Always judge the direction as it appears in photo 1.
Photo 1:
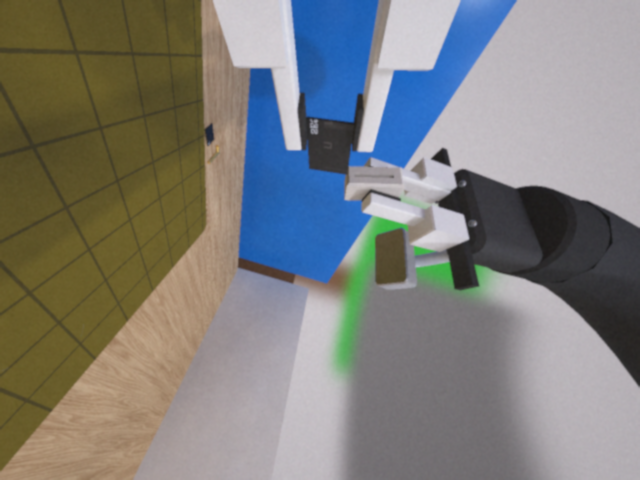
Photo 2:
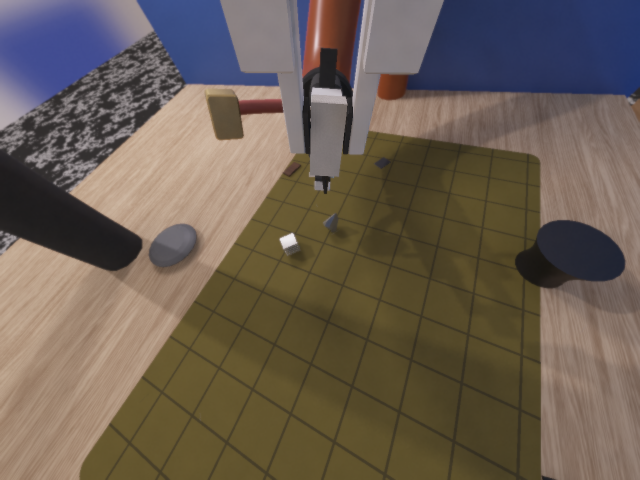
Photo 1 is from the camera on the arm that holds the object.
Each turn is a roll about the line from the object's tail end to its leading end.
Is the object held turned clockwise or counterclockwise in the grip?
Clockwise

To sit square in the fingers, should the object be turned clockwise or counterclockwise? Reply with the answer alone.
Counterclockwise
